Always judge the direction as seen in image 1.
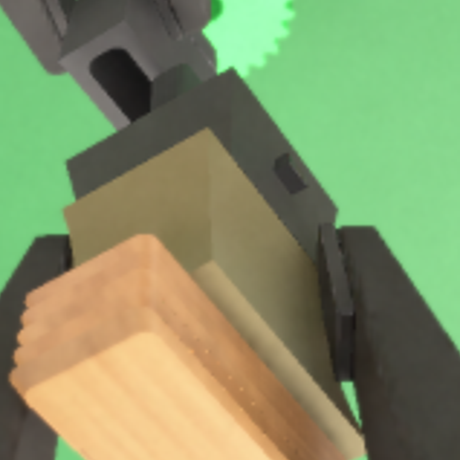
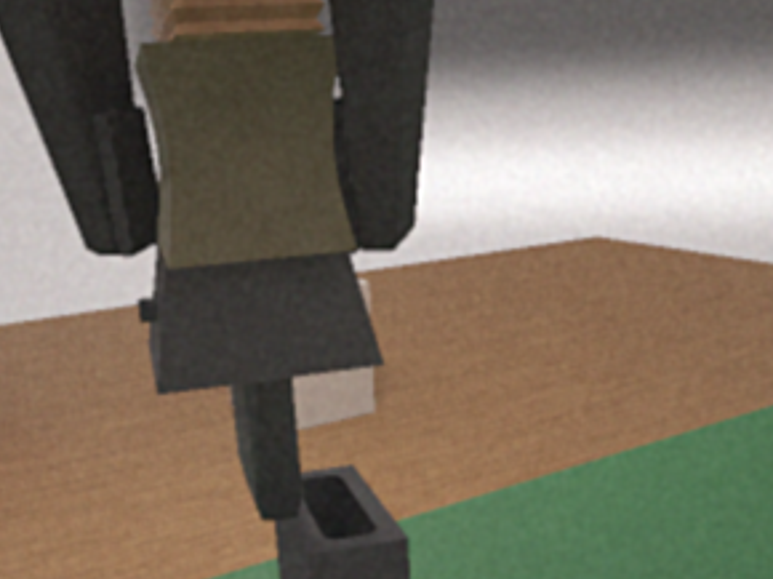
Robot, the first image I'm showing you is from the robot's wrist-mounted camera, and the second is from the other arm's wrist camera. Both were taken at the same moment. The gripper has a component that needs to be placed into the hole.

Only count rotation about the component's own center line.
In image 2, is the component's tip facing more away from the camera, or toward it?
Away

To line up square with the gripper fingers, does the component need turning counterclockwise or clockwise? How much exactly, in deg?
31° clockwise

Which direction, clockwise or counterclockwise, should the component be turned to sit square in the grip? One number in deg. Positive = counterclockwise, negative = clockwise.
-31
